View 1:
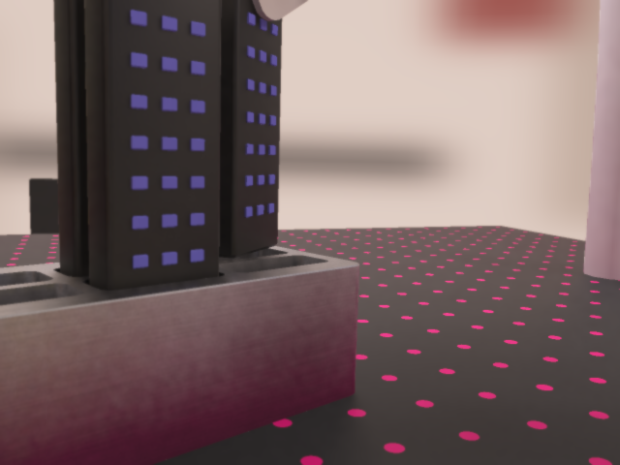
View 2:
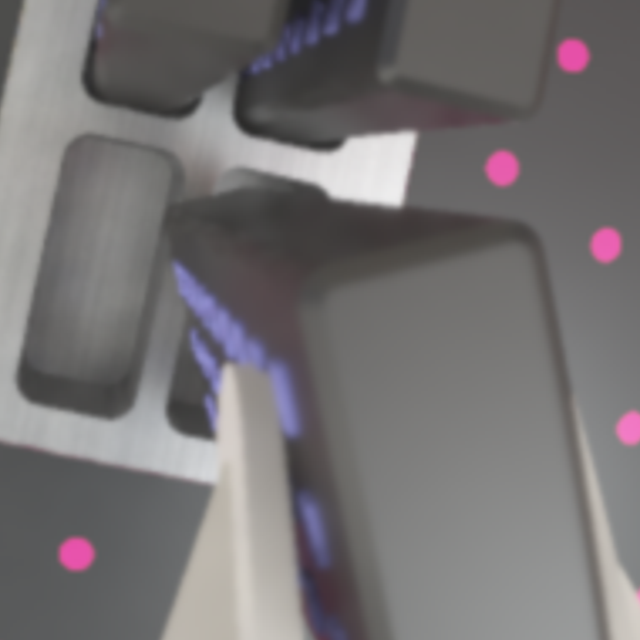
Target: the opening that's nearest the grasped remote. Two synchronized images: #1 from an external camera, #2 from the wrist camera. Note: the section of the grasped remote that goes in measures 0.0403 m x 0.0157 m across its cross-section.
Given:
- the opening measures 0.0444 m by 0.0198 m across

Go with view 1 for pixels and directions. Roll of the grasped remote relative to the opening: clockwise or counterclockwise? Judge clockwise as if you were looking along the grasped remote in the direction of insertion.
Counterclockwise
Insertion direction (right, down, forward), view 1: [-0.03, 0.99, 0.12]
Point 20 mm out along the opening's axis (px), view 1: (236, 205)
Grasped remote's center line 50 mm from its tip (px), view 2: (287, 367)
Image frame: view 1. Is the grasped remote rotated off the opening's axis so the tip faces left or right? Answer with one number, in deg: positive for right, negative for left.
0
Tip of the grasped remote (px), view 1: (241, 250)
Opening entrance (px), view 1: (235, 254)
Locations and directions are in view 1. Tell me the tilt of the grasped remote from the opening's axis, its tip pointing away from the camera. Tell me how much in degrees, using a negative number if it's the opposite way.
0
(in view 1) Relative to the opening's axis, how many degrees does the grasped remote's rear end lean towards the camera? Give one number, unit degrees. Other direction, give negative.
0
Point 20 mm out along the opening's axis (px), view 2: (267, 325)
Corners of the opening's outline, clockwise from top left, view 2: (219, 161), (339, 188), (278, 454), (159, 431)
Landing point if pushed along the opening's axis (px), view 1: (241, 254)
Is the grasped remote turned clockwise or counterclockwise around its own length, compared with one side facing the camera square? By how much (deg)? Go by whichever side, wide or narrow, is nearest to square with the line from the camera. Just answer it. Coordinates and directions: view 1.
Clockwise, 28°
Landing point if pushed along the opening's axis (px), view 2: (236, 317)
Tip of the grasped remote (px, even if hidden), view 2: (237, 318)
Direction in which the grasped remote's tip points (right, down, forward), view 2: [-0.04, -0.03, 1.00]
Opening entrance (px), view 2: (249, 310)
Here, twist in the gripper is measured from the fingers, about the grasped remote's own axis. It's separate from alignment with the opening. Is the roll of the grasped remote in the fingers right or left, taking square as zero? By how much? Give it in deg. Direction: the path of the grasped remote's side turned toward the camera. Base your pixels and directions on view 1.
Right, 13°
